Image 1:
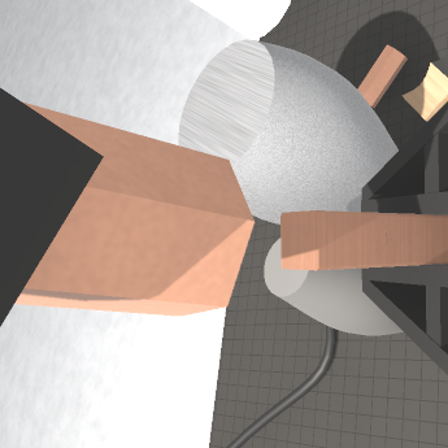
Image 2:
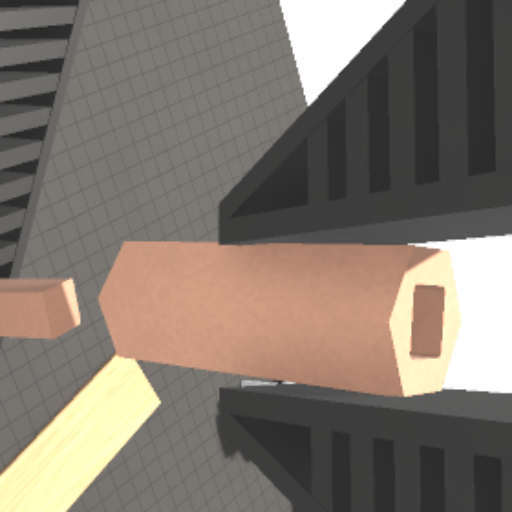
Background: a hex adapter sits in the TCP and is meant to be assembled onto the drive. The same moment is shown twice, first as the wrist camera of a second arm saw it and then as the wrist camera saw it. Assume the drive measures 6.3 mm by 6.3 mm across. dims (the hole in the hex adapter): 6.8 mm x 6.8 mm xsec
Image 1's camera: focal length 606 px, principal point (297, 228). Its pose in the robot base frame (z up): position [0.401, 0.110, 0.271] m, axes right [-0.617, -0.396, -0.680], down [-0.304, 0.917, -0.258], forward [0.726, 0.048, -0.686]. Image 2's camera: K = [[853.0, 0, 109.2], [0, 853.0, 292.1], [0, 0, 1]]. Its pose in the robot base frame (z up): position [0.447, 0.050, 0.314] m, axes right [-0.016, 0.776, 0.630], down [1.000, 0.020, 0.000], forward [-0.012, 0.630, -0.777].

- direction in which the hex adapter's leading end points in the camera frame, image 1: [0.75, 0.16, 0.64]
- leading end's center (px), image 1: (206, 239)
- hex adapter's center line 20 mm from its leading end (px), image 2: (285, 310)
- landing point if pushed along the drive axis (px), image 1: (307, 239)
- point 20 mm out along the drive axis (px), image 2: (197, 311)
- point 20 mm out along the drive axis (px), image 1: (125, 241)

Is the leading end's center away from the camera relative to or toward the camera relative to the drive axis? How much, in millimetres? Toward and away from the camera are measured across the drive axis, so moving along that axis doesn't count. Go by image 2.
0.6 mm toward
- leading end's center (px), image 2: (141, 299)
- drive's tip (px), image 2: (62, 308)
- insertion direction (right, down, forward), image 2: [-0.81, -0.01, 0.58]

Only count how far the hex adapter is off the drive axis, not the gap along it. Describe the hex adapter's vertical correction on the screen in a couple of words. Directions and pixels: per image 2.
Move it down

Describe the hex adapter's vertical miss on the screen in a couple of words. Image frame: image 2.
Too far up

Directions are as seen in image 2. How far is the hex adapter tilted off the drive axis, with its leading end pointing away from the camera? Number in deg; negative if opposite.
8.2

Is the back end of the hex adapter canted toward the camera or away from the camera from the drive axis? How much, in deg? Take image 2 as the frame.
8.2 degrees toward
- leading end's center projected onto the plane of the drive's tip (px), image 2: (59, 298)
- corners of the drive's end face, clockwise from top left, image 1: (280, 212), (318, 210), (319, 270), (281, 268)

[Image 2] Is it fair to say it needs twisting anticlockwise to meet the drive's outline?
Yes
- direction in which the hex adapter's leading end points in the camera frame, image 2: [-0.72, -0.05, 0.69]

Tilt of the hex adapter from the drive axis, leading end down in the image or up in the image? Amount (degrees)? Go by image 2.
2.9 degrees up
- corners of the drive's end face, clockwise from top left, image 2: (42, 292), (72, 277), (81, 323), (52, 340)
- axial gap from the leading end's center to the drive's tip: 12.6 mm
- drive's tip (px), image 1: (299, 240)

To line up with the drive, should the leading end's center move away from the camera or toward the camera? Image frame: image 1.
away

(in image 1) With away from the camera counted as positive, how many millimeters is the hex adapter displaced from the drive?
-1.4 mm
